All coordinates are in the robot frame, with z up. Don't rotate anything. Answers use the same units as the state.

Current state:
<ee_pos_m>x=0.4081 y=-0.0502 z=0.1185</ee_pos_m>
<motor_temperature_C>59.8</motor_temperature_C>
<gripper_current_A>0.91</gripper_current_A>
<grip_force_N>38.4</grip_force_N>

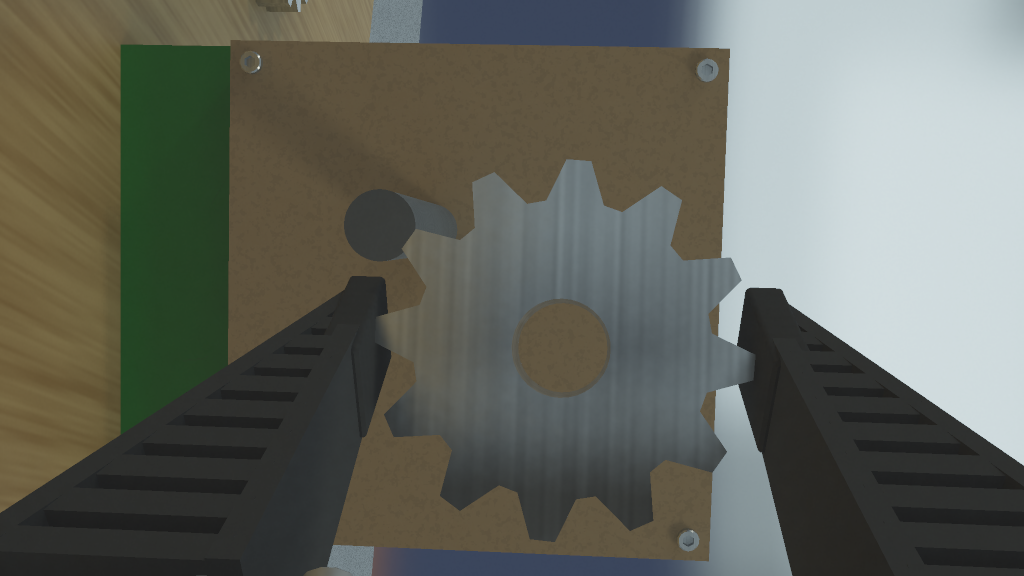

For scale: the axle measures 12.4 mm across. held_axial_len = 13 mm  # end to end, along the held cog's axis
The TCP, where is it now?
x=0.4081 y=-0.0502 z=0.1185
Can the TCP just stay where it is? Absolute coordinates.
x=0.4081 y=-0.0502 z=0.1185
